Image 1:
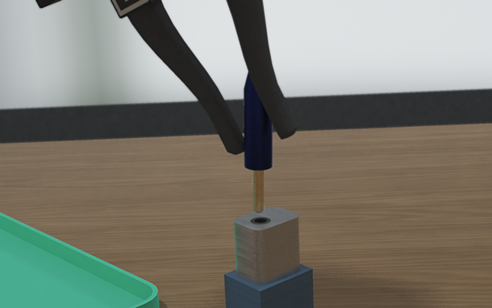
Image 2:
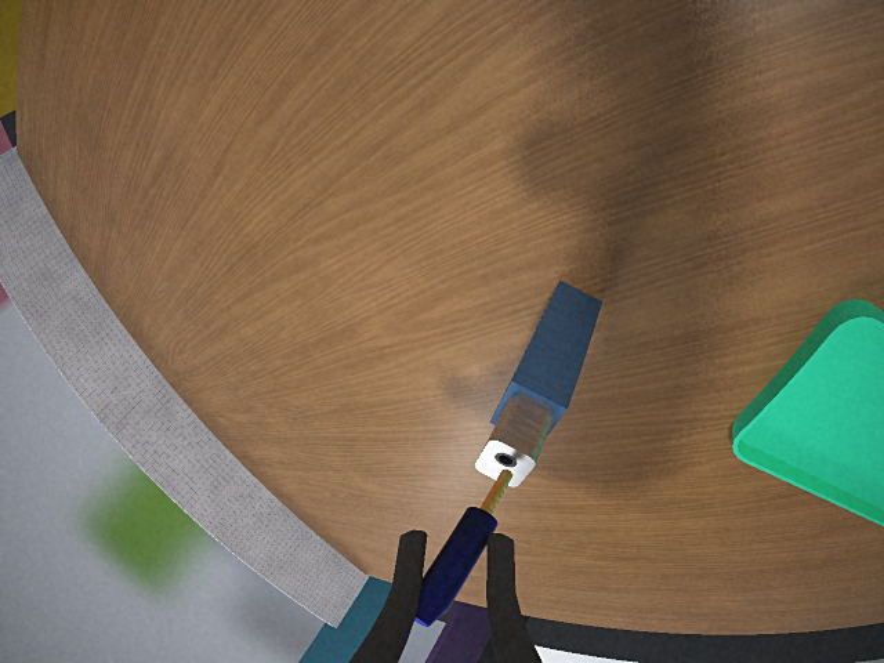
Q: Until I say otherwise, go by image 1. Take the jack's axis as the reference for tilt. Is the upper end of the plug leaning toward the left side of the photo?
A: No
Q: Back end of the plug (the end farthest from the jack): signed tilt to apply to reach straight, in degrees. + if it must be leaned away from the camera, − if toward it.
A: 4°
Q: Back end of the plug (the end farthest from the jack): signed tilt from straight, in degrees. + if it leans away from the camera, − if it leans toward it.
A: -4°
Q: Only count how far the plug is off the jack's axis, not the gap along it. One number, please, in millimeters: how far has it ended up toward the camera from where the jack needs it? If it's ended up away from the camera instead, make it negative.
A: -2.7 mm
